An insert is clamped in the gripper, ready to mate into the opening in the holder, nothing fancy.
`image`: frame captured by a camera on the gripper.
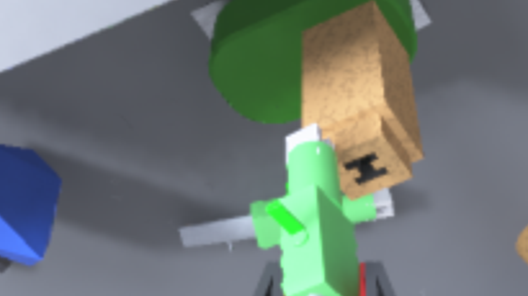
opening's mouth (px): (366, 169)
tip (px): (310, 140)
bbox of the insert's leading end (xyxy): [287, 123, 333, 156]
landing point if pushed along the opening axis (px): (310, 133)

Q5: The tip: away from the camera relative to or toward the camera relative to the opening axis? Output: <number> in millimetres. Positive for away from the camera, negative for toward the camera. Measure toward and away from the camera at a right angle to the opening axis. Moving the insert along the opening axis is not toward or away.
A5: -9.6

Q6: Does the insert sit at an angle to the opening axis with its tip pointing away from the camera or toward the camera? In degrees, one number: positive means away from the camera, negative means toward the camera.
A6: 1.2

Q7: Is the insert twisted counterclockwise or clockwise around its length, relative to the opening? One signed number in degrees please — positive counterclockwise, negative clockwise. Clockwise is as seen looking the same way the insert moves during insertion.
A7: 2.7
